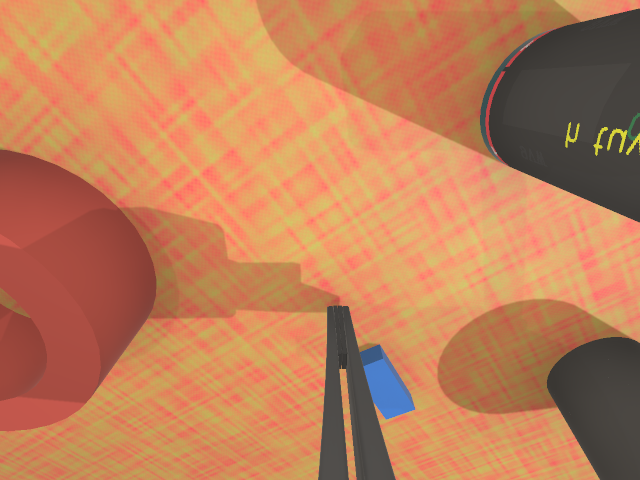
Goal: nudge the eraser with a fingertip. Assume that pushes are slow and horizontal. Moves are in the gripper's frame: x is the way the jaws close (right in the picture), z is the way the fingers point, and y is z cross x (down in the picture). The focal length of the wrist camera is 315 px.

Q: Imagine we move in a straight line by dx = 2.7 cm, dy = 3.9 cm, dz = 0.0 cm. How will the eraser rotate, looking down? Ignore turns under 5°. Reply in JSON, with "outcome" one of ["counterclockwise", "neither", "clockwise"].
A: {"outcome": "clockwise"}

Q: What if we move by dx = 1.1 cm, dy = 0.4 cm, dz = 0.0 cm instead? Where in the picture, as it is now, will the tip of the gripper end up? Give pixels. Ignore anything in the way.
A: (357, 318)

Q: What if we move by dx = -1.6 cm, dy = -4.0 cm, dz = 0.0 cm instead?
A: (306, 244)
